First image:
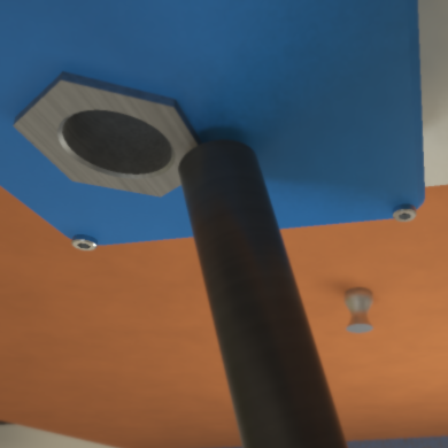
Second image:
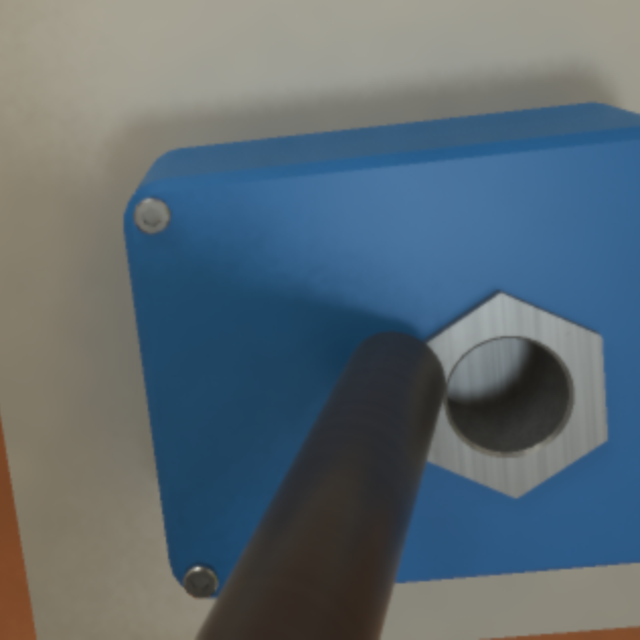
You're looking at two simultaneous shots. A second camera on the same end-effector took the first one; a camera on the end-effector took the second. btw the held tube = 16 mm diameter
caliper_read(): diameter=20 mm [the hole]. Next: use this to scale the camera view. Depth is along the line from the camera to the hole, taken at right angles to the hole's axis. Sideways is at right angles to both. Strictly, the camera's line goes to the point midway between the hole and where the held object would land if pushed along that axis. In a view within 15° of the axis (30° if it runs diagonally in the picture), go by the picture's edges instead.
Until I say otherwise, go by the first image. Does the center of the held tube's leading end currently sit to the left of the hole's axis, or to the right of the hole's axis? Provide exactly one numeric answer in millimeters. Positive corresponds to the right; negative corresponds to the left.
19
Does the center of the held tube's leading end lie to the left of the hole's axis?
no
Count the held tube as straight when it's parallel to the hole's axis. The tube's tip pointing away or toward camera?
away
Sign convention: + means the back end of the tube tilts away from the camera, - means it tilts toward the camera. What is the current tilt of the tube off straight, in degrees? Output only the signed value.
-7
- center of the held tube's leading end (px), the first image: (219, 167)
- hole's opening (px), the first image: (118, 147)
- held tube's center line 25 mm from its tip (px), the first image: (247, 271)
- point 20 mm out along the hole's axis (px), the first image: (101, 235)
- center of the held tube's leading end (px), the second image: (395, 378)
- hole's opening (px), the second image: (508, 397)
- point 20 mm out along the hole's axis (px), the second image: (545, 454)
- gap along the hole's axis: 2 mm
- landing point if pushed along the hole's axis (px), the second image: (393, 372)
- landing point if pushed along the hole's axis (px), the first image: (219, 157)
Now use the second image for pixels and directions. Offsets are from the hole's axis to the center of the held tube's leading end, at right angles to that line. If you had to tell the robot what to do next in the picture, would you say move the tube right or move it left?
I'd say move it right.
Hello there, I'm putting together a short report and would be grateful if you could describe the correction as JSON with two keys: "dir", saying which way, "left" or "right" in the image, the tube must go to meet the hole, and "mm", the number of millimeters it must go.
{"dir": "right", "mm": 15}
